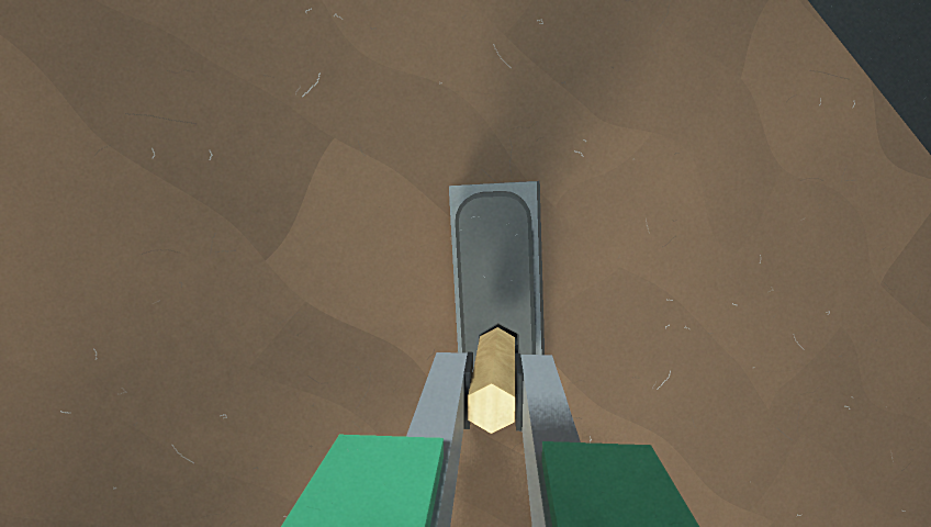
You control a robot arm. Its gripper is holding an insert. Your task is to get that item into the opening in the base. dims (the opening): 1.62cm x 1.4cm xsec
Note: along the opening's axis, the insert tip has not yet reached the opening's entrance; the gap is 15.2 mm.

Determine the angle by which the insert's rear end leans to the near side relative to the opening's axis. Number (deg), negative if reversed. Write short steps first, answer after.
If it were straight, the insert would be seen about 19° from end-on
It's seen about 20° from end-on
Its rear end leans 20 - 19 = 1° to the far side, so its tip points to the near side
Answer: -1
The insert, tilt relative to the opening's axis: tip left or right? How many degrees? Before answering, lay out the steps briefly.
Tip at (497, 346)
30 mm back along its center line: (493, 382)
If it were straight, that would be at (495, 379)
The difference has a component of 1.9 px left
At about 3.45 px/mm, that's 1.9 / 3.45 = 0.6 mm
Its rear end leans asin(0.6 / 30) = 1° that way, so its tip points right
Answer: right, 1°
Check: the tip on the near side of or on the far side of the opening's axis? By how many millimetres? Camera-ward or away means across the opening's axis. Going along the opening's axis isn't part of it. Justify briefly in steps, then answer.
Tip at (497, 346), opening at (499, 345)
Gap along the axis ≈ 15.2 mm
Pushed straight in, it lands at (497, 333)
Its miss has a component of 11.5 px to the near side
Scale that way ≈ 2.57 px/mm
Offset = 11.5 / 2.57 = 4.5 mm
Answer: near side, 4.5 mm
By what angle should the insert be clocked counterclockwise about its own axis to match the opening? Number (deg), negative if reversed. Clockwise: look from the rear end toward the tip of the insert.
3
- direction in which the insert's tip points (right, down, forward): [0.09, -0.20, 0.98]
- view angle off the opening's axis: 18°
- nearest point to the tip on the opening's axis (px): (498, 359)
